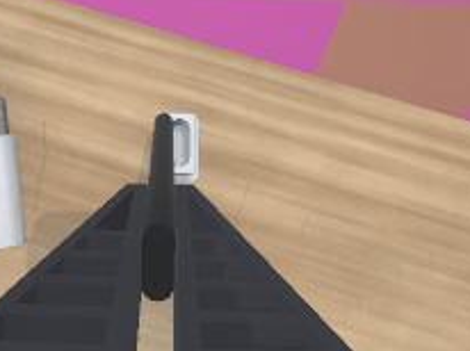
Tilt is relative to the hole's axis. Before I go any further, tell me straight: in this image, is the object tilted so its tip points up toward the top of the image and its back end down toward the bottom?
Yes
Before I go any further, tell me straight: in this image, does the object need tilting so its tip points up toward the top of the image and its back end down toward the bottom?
No
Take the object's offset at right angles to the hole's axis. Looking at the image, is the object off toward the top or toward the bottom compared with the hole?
It's off toward the top of the image.
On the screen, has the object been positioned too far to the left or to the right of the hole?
It has been positioned too far to the left.
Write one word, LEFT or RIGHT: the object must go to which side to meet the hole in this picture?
RIGHT
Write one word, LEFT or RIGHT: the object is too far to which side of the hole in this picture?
LEFT
